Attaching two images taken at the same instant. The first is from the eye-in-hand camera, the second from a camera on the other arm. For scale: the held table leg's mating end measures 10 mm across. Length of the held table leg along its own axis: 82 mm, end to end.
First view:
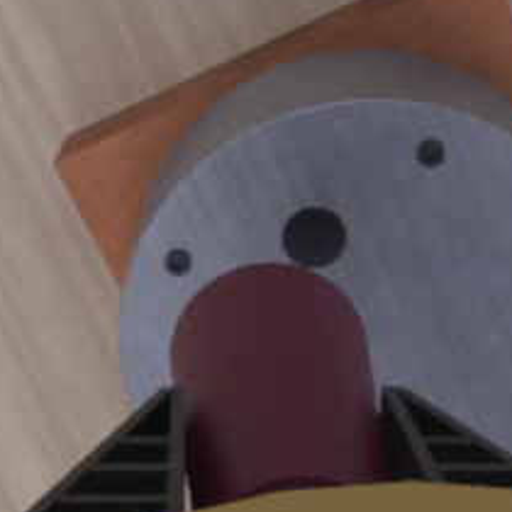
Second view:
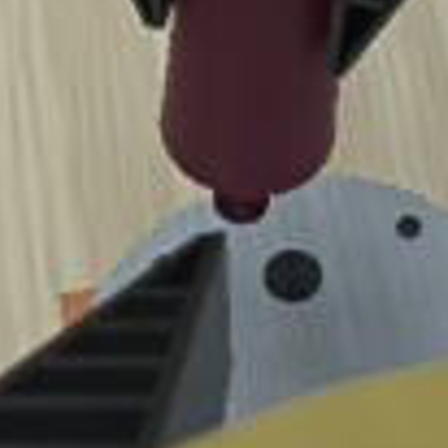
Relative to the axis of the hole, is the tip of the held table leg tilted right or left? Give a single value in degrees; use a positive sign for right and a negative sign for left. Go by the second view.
-4
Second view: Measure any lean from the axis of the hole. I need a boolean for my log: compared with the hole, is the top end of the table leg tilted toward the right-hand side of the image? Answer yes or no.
yes
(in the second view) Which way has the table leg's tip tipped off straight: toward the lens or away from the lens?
Toward the lens, by 3°.
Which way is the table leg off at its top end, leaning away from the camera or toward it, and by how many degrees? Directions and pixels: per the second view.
Away from the camera, 3°
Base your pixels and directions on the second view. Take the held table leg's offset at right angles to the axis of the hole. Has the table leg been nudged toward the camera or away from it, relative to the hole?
Away from it
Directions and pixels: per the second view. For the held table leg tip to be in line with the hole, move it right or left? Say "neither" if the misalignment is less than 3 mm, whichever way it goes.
Right
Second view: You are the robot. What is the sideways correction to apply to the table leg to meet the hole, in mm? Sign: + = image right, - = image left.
+8.9 mm
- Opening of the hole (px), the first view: [314, 238]
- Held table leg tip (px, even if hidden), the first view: [260, 305]
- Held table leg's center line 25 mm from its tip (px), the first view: [269, 362]
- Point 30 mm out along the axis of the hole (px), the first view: [318, 305]
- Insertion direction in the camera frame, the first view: [0.06, -0.48, 0.88]
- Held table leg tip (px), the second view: [241, 202]
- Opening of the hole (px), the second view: [292, 275]
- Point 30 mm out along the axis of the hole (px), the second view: [293, 198]
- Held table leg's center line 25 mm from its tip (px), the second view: [249, 118]
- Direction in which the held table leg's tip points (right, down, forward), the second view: [-0.12, 0.49, 0.86]
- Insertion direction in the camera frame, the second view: [-0.05, 0.44, 0.90]
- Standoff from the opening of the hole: 0.0269 m
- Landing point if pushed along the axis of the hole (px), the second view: [244, 271]
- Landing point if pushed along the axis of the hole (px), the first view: [262, 244]
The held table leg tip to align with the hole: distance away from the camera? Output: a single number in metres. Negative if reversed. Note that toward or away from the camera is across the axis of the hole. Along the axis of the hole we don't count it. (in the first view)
-0.0010
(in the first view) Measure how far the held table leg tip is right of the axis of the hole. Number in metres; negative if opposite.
-0.0089
